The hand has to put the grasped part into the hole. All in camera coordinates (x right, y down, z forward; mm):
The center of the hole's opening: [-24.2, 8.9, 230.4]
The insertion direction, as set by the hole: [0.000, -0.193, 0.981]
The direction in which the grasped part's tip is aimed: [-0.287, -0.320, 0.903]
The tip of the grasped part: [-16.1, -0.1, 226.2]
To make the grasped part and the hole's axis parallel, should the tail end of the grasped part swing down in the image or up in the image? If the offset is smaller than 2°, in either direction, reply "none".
up
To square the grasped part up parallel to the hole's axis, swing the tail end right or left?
left
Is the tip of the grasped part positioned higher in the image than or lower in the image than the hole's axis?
higher
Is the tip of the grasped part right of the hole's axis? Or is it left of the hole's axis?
right
